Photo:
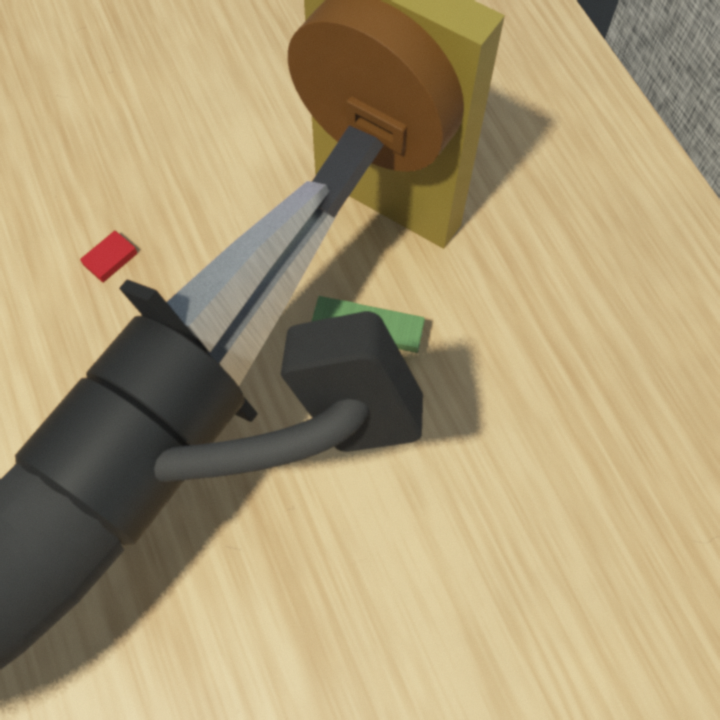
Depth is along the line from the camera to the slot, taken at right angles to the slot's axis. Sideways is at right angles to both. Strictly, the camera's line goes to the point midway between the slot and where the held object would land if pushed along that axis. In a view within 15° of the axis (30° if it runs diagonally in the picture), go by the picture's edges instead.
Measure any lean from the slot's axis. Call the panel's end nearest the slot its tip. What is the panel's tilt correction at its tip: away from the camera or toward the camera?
The tip needs 21° away from the camera.
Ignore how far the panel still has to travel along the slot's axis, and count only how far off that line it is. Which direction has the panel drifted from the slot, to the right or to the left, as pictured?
It has drifted to the left.
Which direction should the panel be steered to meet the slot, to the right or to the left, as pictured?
It should be steered to the right.
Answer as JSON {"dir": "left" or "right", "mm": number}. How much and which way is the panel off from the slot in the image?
{"dir": "left", "mm": 0.8}
